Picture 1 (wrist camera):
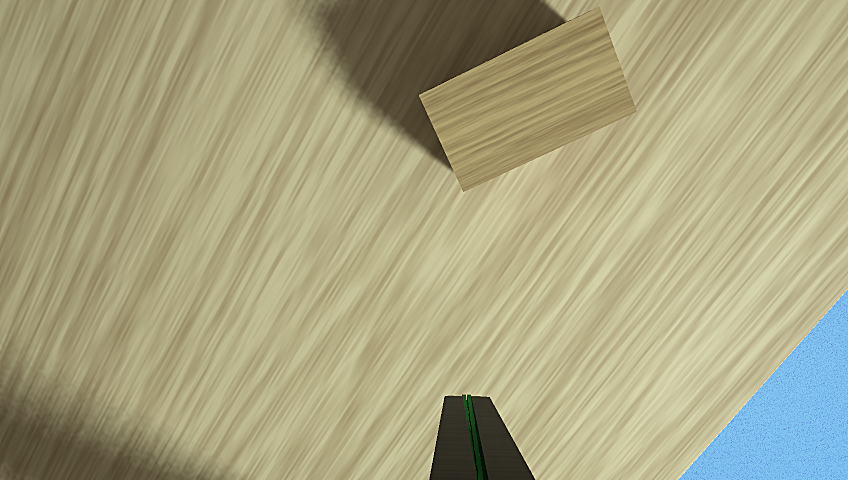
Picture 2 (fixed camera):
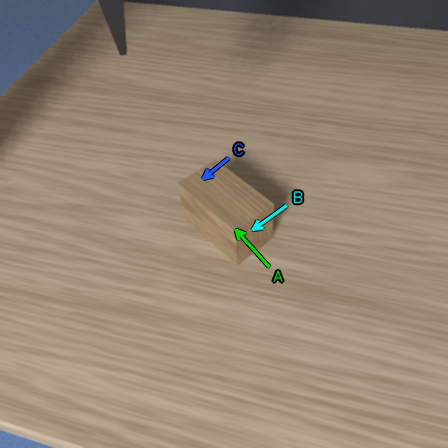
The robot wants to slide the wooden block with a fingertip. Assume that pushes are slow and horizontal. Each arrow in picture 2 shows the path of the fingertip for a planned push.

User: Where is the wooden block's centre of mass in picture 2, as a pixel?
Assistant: [225, 211]
